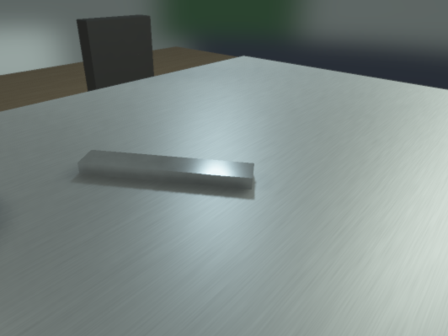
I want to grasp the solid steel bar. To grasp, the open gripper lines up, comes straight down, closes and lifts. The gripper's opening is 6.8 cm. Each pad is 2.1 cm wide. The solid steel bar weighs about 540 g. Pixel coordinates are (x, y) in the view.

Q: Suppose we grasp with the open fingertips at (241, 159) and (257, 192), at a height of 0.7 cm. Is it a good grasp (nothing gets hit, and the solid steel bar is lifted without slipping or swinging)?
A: No
